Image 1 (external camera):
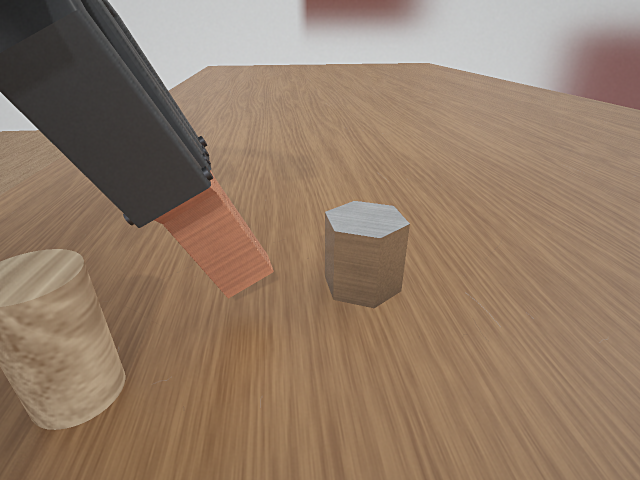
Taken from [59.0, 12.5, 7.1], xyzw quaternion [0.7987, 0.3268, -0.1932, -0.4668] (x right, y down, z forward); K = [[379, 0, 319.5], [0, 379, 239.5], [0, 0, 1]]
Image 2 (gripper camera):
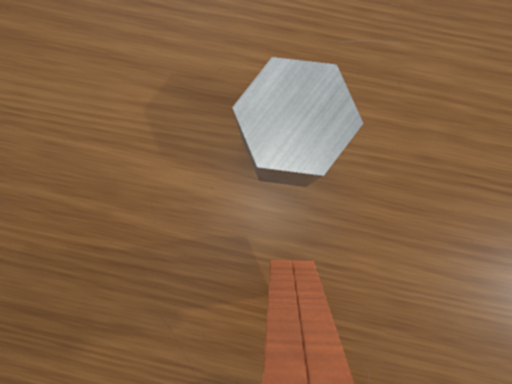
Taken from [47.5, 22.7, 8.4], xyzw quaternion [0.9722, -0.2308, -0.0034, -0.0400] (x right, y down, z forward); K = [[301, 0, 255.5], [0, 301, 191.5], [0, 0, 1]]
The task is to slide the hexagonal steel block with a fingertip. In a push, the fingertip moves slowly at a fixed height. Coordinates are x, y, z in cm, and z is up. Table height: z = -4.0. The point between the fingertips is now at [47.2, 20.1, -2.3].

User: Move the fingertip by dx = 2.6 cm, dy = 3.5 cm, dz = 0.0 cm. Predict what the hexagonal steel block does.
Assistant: It slides, and turns counterclockwise by about 10° (seen from above).

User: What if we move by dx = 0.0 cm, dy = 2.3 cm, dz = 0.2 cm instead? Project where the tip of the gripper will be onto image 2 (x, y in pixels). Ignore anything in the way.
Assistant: [260, 227]

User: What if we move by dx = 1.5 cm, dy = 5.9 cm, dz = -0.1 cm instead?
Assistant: [252, 121]

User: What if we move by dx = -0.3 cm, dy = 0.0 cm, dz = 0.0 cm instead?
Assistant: [282, 291]

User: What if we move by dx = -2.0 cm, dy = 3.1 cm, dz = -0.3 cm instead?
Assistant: [202, 231]

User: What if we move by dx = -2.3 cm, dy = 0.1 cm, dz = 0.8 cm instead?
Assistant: [225, 323]
